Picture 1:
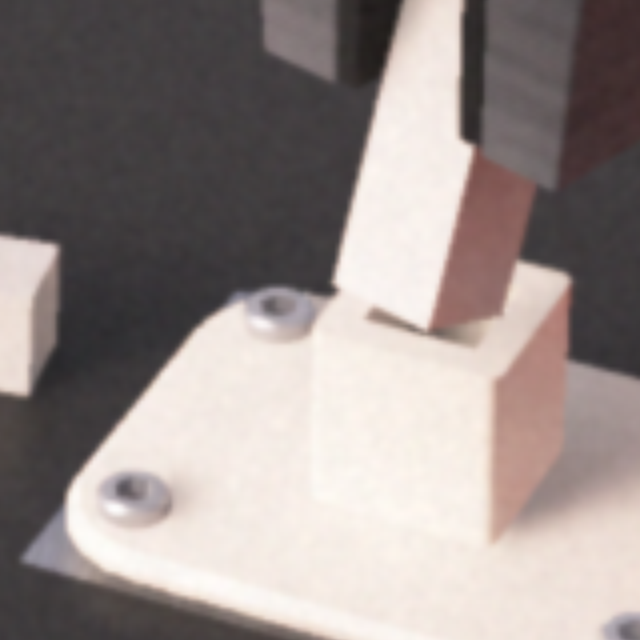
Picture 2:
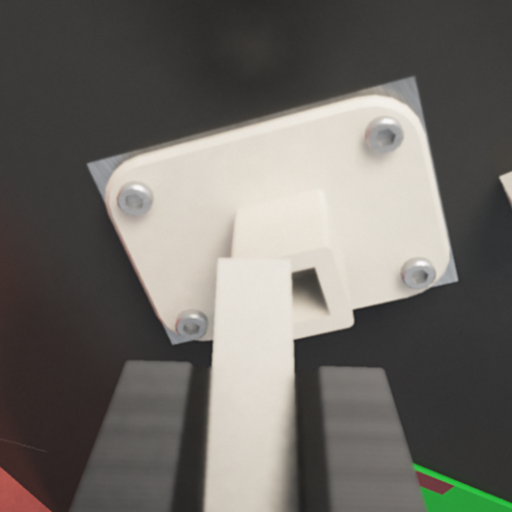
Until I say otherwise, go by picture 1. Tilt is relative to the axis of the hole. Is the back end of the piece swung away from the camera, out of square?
Yes
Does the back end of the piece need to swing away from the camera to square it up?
No
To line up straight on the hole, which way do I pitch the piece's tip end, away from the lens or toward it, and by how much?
Away from the lens, 16°
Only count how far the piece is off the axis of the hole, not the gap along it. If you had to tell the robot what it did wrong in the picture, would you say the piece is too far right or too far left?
I'd say it's too far left.
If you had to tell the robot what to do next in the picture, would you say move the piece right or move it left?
I'd say move it right.
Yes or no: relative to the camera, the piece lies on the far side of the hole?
No
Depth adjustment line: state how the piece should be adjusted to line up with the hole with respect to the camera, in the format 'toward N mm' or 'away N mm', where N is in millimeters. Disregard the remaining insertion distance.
away 10 mm
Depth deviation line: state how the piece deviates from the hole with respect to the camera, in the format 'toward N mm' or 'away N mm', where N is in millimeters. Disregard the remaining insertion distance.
toward 10 mm
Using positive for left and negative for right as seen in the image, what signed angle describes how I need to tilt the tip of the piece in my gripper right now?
-12°
